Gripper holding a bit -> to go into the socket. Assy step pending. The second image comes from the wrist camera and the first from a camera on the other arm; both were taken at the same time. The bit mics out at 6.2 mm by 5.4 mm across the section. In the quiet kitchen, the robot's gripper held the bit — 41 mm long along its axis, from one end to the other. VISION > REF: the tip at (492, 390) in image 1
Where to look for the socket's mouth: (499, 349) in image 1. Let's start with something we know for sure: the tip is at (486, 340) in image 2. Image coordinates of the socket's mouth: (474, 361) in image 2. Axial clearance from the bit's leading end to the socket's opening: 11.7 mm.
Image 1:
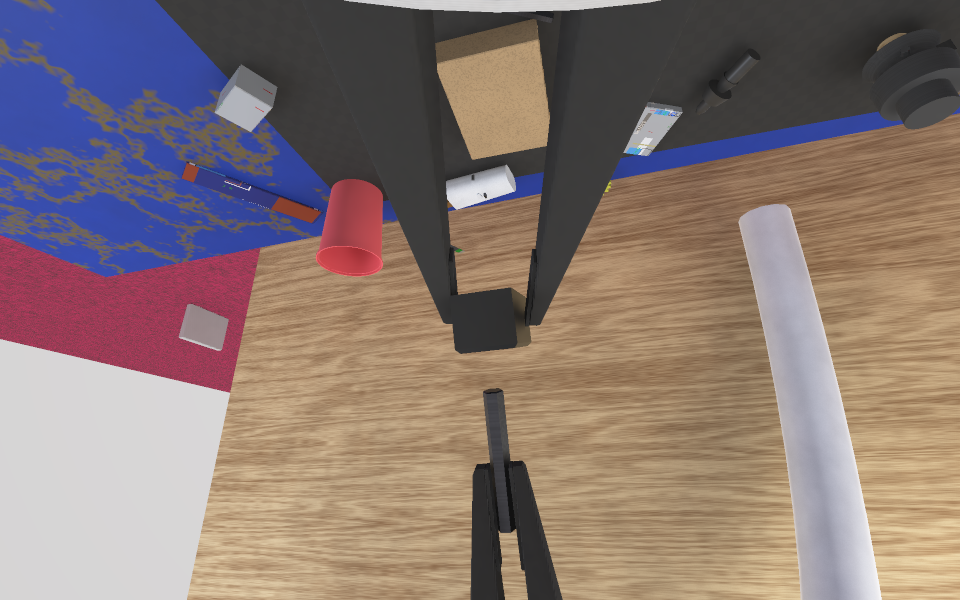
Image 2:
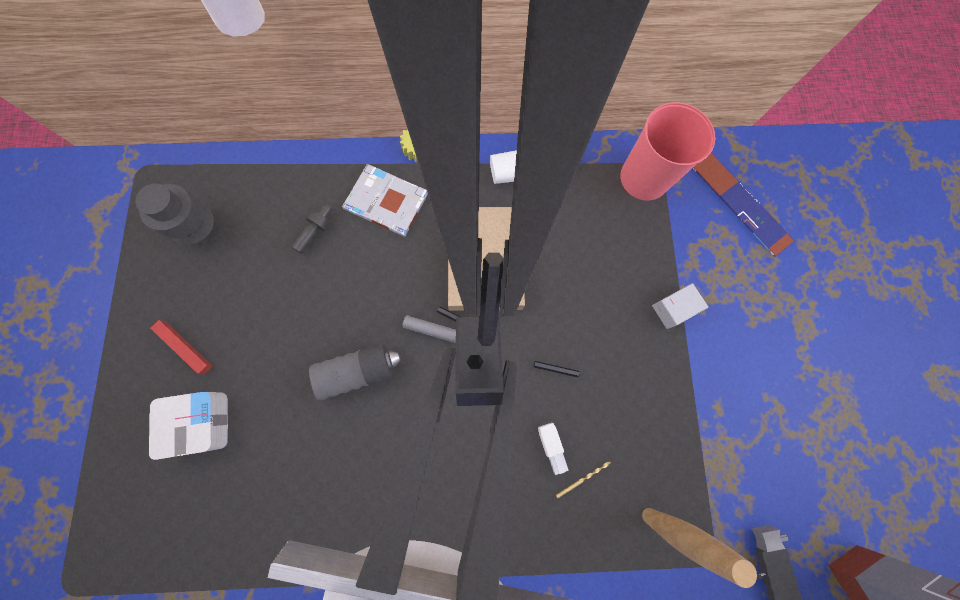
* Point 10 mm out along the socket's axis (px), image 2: (475, 350)

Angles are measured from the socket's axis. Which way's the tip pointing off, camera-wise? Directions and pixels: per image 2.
Toward the camera.

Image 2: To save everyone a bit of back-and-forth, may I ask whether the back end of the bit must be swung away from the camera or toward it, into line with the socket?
Toward
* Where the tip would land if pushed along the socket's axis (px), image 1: (488, 350)
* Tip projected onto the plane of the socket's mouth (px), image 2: (485, 353)
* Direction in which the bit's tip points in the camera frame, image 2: [-0.05, 0.63, 0.78]
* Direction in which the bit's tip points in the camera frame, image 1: [-0.10, -0.99, -0.01]
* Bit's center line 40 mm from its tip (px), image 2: (493, 261)
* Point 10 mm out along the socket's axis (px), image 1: (503, 384)

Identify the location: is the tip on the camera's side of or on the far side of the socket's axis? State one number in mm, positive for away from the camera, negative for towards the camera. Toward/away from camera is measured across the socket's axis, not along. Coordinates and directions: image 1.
4

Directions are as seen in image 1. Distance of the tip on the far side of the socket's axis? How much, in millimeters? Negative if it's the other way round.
4

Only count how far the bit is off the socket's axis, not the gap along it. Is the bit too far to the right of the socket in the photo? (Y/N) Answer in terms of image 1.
N

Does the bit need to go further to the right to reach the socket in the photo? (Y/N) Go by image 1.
Y
